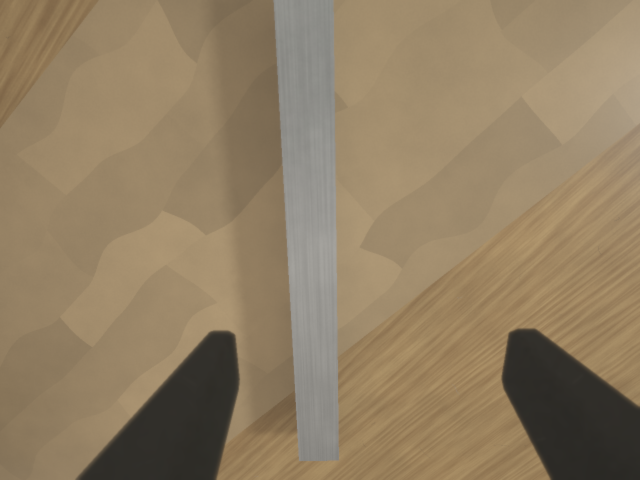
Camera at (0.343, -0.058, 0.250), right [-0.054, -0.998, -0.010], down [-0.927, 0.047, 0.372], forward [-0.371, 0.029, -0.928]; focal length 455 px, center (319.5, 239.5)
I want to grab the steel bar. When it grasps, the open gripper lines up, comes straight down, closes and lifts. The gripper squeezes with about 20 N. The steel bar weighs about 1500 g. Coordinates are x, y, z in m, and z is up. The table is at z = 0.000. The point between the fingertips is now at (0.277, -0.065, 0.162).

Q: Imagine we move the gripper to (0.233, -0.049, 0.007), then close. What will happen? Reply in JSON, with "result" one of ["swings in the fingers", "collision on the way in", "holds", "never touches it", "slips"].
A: {"result": "holds"}
